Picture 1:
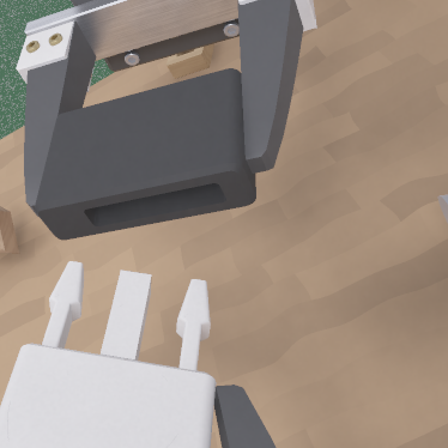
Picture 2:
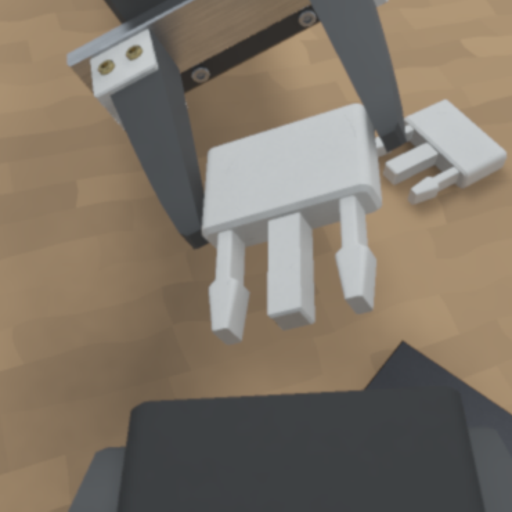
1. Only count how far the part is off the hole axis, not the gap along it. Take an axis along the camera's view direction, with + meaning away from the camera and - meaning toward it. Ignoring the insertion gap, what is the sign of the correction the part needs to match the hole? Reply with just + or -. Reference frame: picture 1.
-
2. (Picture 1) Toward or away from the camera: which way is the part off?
Away from the camera
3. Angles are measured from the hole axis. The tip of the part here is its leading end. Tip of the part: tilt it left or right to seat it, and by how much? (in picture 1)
Left by 4.8°
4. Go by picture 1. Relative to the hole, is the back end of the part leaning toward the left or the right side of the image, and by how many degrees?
Toward the left side, 4.8 degrees
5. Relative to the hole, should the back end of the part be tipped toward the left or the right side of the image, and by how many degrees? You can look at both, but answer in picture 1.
Toward the right side, 4.8 degrees
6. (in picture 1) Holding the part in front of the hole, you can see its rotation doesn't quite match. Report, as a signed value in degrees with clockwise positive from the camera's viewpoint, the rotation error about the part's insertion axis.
+23.2 degrees
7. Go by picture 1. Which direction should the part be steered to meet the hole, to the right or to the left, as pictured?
It should be steered to the right.
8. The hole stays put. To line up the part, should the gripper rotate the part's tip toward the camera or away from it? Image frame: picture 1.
Rotate the tip 6.9° toward the camera.
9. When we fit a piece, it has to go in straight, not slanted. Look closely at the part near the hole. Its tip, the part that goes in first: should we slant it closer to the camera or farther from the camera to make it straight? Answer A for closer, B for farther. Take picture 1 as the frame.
A
